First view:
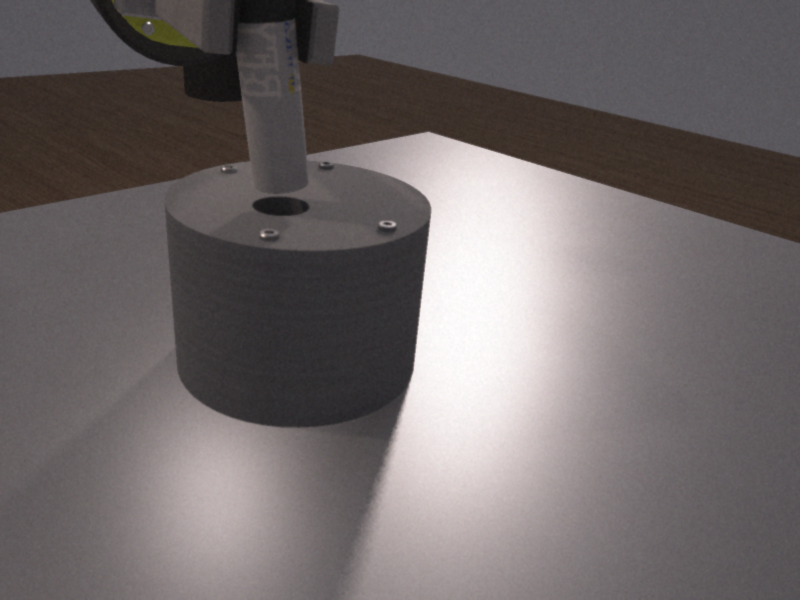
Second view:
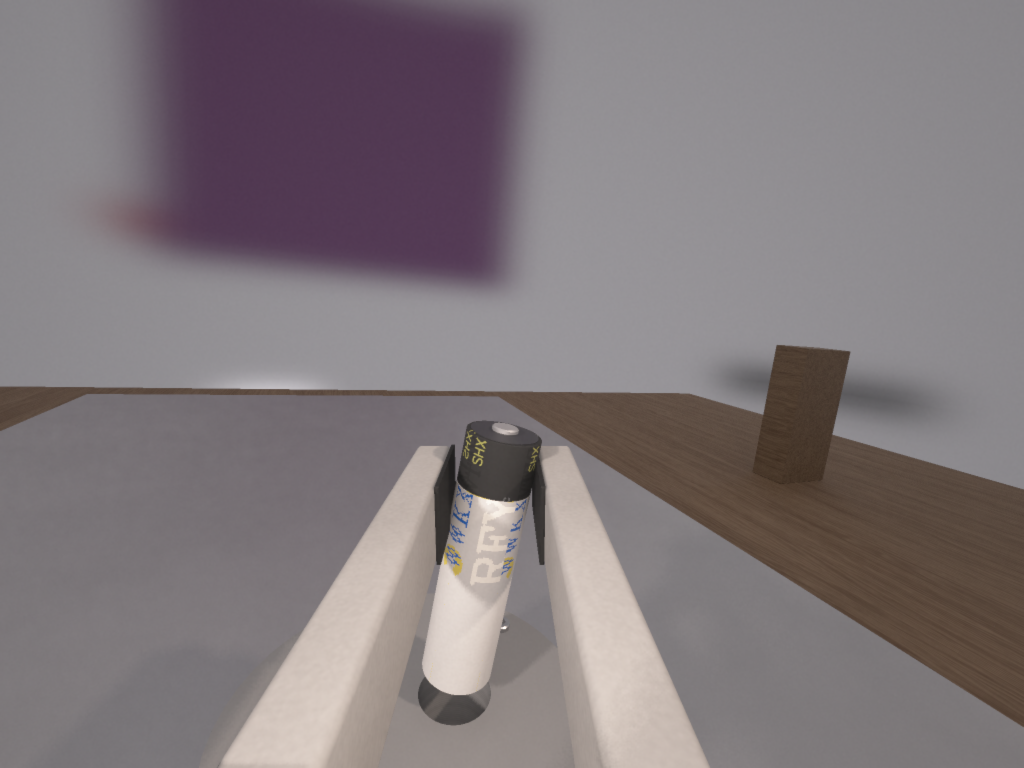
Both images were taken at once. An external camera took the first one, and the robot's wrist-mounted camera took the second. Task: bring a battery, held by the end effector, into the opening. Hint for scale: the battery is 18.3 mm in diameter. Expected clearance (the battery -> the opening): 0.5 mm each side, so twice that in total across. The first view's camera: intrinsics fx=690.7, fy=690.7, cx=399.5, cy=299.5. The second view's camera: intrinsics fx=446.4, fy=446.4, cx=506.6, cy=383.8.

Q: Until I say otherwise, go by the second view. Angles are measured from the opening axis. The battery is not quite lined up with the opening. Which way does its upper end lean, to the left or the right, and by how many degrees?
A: To the right, 6.3°

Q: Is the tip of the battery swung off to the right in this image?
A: No.

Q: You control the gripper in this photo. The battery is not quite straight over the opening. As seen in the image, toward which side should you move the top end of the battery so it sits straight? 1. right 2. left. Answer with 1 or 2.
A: 2
